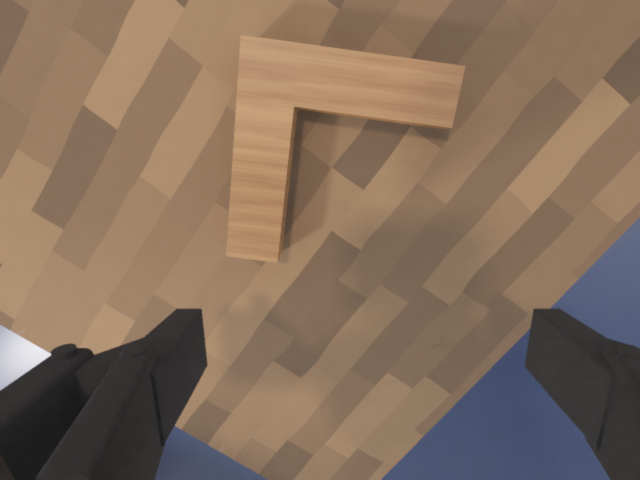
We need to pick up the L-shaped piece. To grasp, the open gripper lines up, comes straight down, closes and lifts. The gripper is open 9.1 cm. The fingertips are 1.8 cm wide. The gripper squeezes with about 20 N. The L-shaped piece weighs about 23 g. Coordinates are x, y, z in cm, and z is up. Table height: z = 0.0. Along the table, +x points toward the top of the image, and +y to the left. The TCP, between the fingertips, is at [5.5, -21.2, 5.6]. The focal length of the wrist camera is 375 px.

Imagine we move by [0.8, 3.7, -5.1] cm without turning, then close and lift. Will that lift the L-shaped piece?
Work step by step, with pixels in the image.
Open fingertips: [153, 254] and [374, 253]
Their height above the table: 0.5 cm
Way in: clear.
The fingers overlap it by 1.0 cm from their tips.
Width at the pads: 1.9 cm
Once gripped, the pads press on it head-on.
Weight: about 23 g
Center of mass: [309, 129], 5.0 cm horizontally from the middle of where it's gripped
The pads can hold that.
Answer: Yes.

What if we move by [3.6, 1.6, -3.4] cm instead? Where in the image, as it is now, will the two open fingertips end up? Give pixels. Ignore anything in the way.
[180, 193] and [445, 191]

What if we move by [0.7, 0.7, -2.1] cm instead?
[202, 286] and [478, 286]
